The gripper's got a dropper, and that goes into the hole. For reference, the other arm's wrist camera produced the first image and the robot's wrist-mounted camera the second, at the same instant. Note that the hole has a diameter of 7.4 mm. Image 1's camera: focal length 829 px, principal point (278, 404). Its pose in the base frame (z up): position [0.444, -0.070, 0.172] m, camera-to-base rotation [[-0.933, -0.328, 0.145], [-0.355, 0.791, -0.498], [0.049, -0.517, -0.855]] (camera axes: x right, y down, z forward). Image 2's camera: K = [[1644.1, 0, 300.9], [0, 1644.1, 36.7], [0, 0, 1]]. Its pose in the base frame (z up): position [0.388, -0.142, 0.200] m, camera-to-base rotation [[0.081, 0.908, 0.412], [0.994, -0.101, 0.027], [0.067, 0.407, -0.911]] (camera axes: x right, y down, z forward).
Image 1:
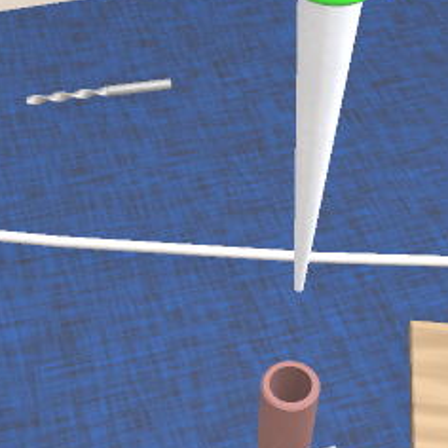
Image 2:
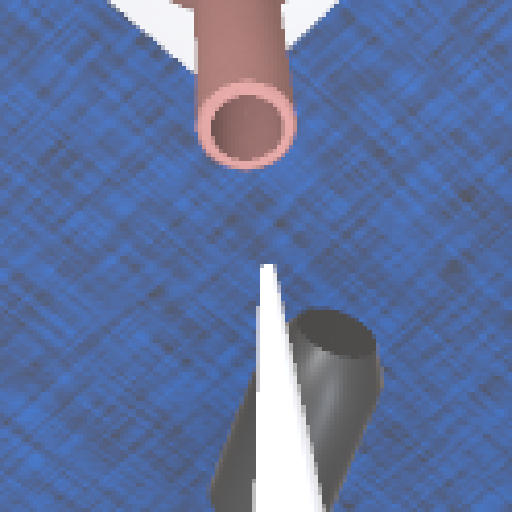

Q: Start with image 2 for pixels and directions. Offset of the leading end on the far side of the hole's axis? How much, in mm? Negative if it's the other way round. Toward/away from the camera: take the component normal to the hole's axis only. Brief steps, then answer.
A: Image 2: leading end at (267, 270), hole at (247, 128)
Image 1: leading end at (298, 288), hole at (290, 384)
Let g be the gap along the axis, d the offset away from image 2's camera, and s the offset to the right in image 2
s ≈ 0.8 mm
In image 2 it looks 12.3 mm out along the axis: 0.46 g + 0.89 d = 12.3
In image 1 it looks -0.5 mm across the axis (right is positive): -0.96 d - 0.28 s = -0.5
Solving: g = 26.2 mm, d = 0.3 mm
Answer: 0.3
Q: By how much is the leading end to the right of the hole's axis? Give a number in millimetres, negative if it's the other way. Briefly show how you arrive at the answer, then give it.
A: Leading end at (267, 270), hole at (247, 128)
Gap along the axis ≈ 26.4 mm
Pushed straight in, it lands at (254, 129)
Its miss has a component of 7.7 px right
Scale that way ≈ 9.96 px/mm
Offset = 7.7 / 9.96 = 0.8 mm
Answer: 0.8
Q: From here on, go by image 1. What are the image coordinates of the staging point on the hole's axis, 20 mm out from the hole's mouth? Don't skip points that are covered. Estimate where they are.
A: (298, 312)
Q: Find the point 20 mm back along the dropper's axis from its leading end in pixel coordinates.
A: (309, 183)
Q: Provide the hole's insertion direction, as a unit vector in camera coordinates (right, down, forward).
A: [-0.05, 0.52, 0.85]
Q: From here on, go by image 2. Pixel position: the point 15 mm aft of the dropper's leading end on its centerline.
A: (276, 374)
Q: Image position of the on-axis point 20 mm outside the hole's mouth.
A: (255, 230)
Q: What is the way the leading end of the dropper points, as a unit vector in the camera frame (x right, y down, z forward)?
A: [-0.07, -0.41, 0.91]
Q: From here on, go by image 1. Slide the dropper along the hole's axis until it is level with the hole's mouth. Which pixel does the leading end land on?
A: (287, 387)
